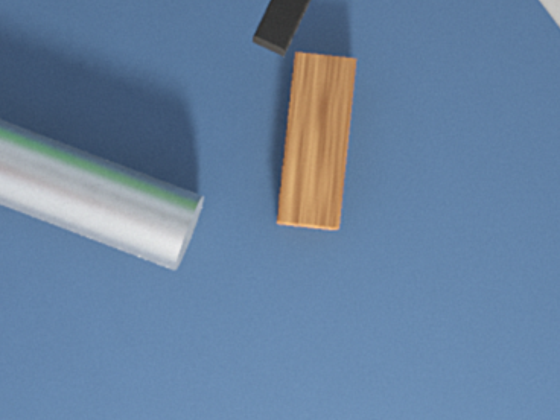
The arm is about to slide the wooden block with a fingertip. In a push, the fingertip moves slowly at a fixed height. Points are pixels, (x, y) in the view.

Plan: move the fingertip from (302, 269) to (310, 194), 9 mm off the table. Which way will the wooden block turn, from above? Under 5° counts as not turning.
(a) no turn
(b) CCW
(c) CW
a
